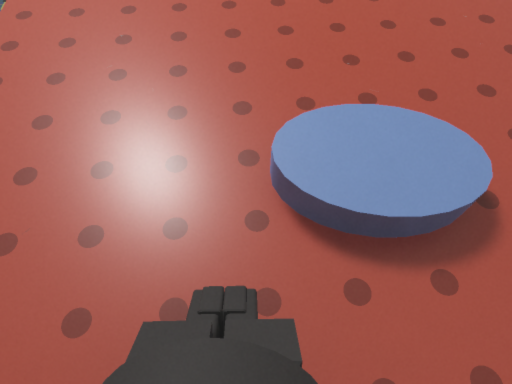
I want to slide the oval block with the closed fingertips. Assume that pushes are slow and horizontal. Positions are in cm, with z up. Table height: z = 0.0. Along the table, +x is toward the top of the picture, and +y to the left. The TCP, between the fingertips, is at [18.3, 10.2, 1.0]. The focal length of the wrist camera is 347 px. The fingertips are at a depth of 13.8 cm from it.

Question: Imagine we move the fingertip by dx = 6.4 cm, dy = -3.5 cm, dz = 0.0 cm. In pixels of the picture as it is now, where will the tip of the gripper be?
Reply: [301, 177]

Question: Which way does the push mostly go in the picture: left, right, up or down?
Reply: up

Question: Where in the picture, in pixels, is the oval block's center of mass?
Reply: [373, 166]

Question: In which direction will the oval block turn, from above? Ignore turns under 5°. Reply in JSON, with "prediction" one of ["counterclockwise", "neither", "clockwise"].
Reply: {"prediction": "clockwise"}

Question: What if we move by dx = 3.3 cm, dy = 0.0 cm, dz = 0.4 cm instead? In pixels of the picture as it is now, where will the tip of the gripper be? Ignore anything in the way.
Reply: [228, 230]
